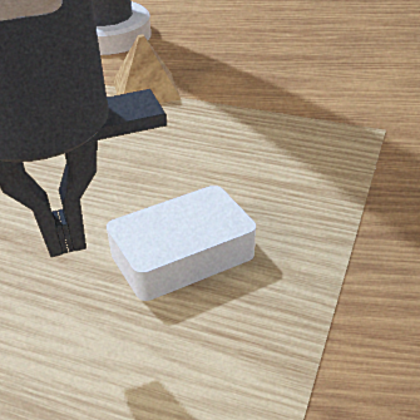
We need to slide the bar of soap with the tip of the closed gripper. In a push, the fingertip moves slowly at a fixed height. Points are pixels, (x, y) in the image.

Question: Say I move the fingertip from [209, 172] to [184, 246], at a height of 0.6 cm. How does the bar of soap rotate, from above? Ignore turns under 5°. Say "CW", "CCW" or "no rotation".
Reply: CW
